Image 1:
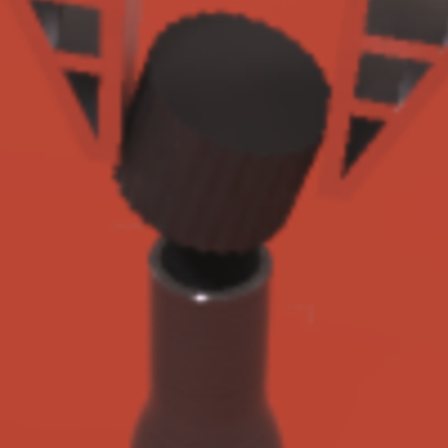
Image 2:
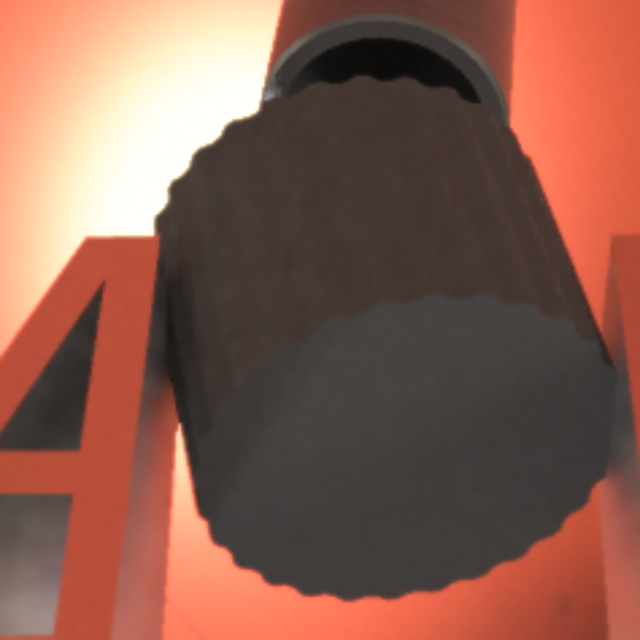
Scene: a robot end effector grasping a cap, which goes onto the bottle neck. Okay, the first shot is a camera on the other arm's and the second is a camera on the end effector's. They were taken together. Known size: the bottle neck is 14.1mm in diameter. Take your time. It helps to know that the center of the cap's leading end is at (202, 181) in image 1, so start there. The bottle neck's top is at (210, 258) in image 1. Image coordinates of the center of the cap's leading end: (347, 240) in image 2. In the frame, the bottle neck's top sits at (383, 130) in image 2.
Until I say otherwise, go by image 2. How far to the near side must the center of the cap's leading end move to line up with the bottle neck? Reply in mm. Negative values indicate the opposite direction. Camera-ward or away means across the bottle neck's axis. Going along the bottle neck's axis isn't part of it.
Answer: 0.2
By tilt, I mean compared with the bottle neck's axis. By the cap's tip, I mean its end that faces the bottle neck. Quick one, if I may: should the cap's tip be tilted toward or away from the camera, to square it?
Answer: Away
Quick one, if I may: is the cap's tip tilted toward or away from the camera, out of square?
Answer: Toward
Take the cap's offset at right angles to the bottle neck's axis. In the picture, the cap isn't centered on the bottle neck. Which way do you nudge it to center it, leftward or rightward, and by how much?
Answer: Rightward, 1.1 mm
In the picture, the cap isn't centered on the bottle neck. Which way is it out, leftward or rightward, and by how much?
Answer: Leftward, 1.1 mm
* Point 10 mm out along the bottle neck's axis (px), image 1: (212, 186)
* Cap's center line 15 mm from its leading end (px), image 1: (240, 86)
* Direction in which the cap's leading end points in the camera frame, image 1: [-0.33, 0.53, 0.78]
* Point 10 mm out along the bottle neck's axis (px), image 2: (368, 233)
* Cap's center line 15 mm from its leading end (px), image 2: (409, 450)
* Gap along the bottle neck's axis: 10.6 mm
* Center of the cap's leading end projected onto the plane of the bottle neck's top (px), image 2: (363, 130)
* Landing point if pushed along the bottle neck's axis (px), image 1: (201, 257)
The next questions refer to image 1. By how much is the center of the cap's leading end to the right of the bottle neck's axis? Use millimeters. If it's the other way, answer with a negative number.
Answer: -1.1
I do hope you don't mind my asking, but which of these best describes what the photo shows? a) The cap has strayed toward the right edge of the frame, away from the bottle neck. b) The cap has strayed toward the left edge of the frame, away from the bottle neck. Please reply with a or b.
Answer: b
